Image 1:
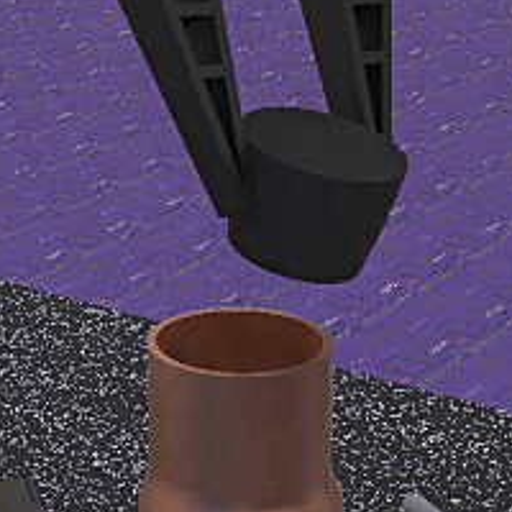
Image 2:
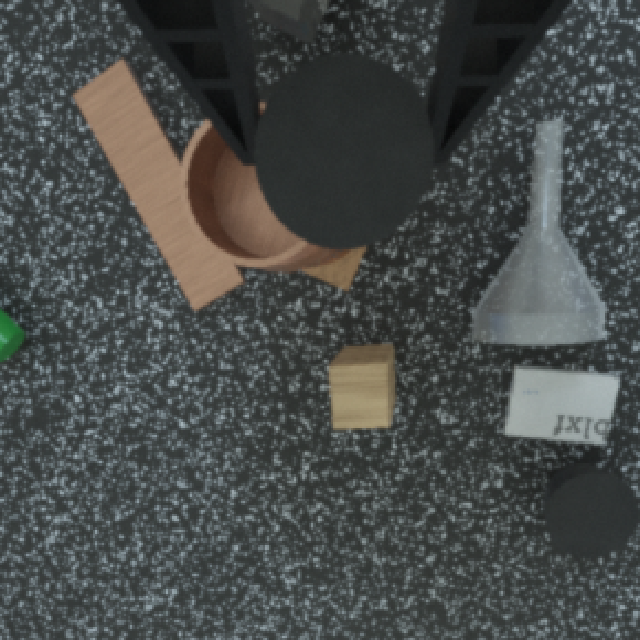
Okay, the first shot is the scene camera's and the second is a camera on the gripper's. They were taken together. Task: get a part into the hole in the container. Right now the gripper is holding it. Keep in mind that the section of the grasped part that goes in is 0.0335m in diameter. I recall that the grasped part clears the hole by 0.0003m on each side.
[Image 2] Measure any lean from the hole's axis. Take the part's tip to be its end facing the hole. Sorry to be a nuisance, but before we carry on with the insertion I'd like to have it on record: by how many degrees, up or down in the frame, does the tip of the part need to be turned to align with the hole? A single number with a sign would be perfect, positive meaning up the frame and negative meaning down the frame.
-14°
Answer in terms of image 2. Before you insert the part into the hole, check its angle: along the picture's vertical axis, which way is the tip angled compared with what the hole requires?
Up
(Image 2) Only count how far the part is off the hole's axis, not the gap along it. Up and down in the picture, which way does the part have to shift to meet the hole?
Down
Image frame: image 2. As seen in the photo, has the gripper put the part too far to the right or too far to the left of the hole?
It has put it too far to the right.
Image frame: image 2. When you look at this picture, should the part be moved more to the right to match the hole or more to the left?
left
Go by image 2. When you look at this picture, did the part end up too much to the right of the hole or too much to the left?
right
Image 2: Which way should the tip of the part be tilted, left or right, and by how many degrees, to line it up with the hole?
Right, 6 degrees
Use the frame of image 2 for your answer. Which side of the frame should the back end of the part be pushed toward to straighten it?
Left
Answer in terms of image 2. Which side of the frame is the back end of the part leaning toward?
Right
